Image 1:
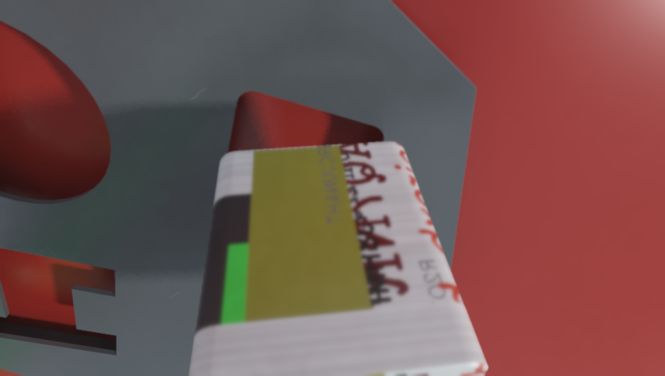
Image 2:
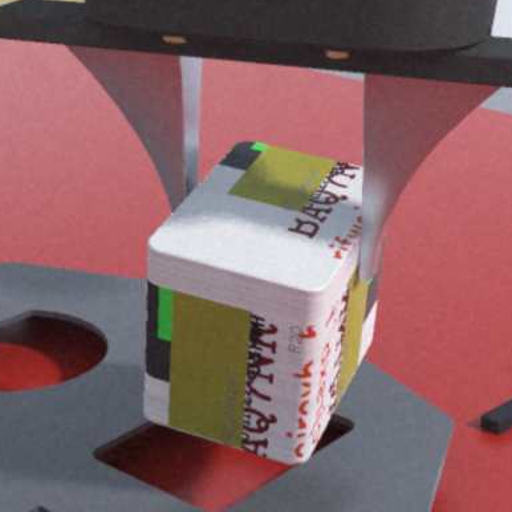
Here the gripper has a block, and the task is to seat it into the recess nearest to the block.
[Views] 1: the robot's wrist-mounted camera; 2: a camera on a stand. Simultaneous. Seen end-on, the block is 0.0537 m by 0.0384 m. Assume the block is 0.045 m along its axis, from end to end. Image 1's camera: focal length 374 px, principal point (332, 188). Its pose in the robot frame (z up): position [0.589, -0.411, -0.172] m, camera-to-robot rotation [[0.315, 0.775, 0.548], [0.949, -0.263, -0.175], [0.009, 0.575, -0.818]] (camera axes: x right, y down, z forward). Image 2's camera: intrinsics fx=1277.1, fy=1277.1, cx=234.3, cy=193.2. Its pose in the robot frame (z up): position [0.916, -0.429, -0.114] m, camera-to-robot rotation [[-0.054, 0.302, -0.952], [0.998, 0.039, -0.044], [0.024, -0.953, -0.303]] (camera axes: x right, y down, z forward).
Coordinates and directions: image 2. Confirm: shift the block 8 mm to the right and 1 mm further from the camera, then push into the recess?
Not yet. That move goes the wrong way. Tilt the block's tail end 2 deg to the left and 12 deg further from the camera, pivoting on its leading end. Turn it 18 deg clockwise, as seen from its tail end. Shift the block 8 mm to the left and 1 mm further from the camera. Then slide it straight in.

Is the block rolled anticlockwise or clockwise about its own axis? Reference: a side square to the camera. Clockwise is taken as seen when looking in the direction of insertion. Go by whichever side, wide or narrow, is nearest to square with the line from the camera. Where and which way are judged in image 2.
clockwise
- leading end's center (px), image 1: (316, 228)
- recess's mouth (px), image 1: (290, 193)
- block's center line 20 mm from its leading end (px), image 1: (323, 300)
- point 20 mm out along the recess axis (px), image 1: (284, 239)
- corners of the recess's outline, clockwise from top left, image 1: (239, 86), (389, 130), (327, 268), (210, 243)
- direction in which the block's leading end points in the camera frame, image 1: [-0.11, -0.71, 0.70]
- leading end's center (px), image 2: (263, 374)
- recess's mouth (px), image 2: (227, 438)
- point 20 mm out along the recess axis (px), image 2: (228, 361)
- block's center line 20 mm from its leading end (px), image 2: (269, 302)
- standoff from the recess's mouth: 18 mm
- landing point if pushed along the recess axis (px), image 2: (261, 442)
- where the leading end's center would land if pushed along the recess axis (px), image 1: (317, 188)
